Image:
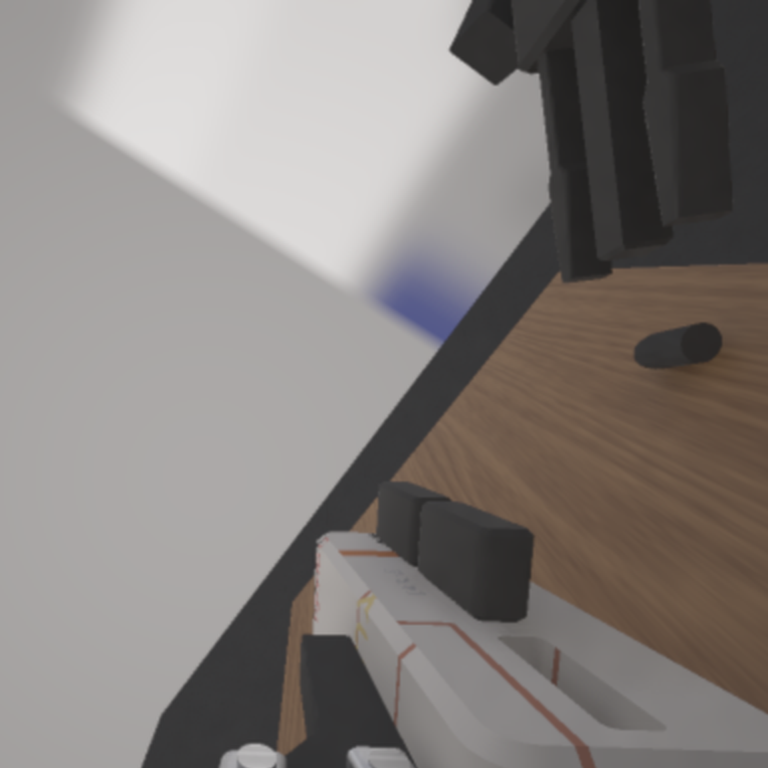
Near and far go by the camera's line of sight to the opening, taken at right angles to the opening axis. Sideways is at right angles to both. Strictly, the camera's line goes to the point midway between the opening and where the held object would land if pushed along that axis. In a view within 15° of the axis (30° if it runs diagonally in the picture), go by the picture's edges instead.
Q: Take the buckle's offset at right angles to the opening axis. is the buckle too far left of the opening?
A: no

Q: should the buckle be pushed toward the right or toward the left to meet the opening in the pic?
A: toward the left

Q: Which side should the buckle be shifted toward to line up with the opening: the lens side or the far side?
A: the lens side

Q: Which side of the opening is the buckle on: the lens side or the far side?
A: the far side

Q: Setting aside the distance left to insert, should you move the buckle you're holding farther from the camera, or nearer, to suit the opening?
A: Nearer

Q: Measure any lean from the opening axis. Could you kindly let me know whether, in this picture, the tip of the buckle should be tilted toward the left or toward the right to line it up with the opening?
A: The tip should be tilted toward the left.

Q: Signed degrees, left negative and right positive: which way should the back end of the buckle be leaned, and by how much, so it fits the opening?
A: +10°

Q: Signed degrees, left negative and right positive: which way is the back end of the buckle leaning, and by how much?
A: -10°
